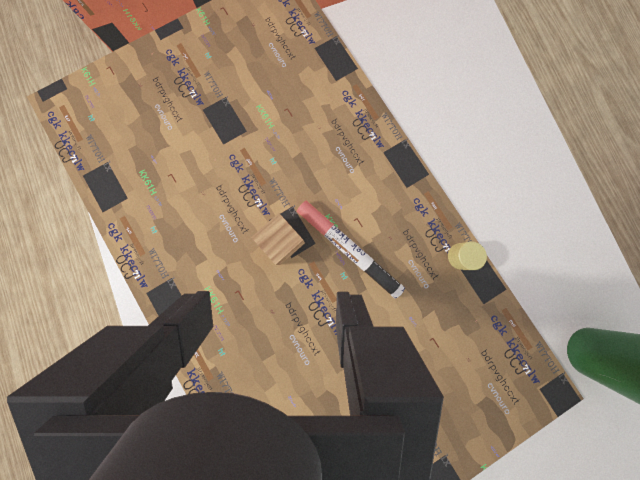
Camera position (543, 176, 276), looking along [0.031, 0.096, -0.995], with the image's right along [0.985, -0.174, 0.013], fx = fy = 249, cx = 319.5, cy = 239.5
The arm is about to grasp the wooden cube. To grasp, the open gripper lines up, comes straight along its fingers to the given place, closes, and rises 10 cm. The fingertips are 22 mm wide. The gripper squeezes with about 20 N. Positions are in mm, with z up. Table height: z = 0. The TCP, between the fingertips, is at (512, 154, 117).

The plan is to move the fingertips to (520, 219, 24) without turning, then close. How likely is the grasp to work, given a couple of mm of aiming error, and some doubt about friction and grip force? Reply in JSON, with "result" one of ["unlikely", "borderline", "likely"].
{"result": "likely"}

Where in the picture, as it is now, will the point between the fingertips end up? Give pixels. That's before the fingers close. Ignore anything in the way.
(287, 227)
